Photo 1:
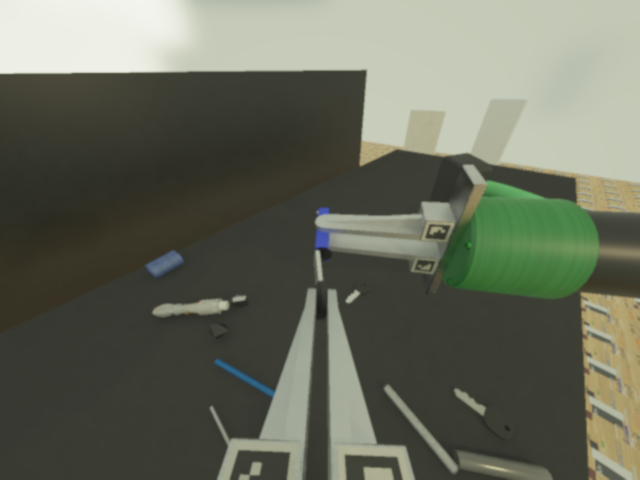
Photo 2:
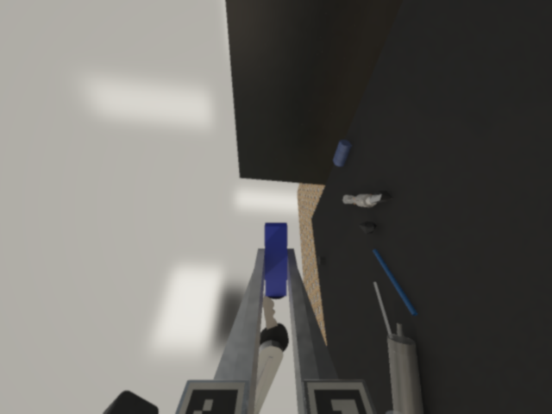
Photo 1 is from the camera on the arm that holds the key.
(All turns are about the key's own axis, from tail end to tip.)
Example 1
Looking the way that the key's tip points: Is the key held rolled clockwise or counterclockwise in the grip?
Clockwise
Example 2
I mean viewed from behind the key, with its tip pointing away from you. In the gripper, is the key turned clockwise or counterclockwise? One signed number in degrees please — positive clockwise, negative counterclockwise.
+13
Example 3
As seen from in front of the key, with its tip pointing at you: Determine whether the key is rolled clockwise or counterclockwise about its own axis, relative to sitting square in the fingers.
Counterclockwise
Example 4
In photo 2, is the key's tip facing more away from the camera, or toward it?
Toward
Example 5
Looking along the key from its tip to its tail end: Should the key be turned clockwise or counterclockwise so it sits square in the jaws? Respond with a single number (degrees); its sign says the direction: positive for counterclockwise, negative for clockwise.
-13
